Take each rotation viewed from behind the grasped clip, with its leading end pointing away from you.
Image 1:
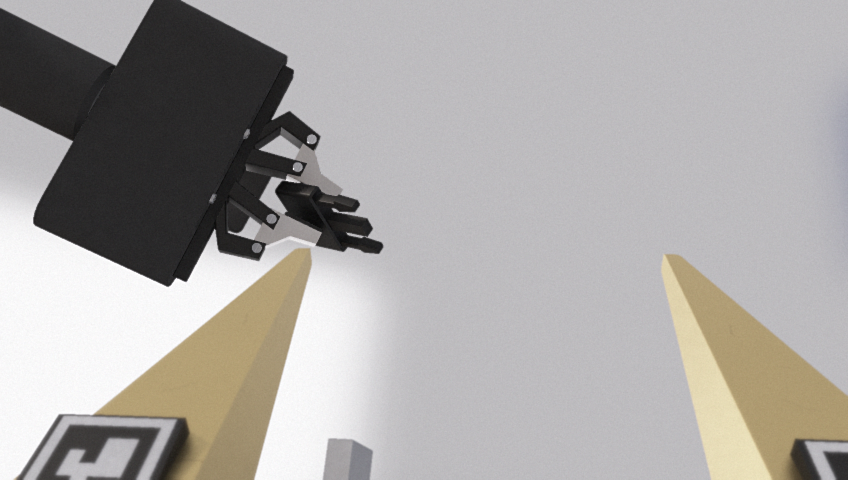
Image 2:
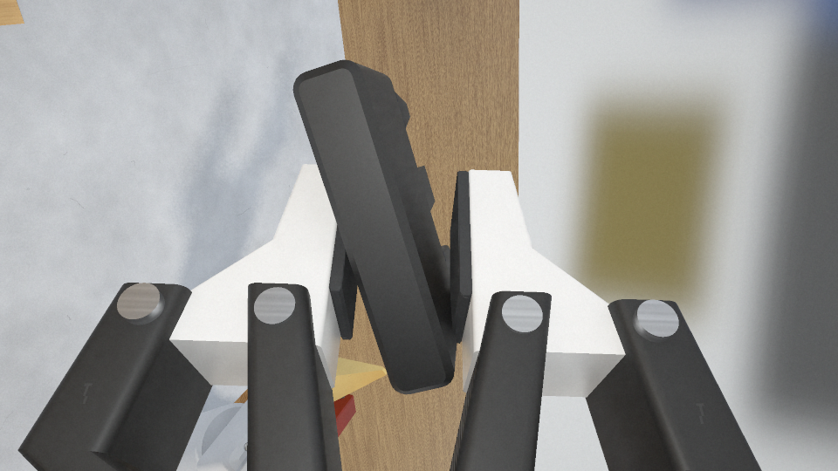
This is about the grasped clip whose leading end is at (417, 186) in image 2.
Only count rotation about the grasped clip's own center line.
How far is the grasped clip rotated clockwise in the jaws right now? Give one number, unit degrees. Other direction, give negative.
-19
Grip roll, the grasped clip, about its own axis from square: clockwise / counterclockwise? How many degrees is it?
19° counterclockwise
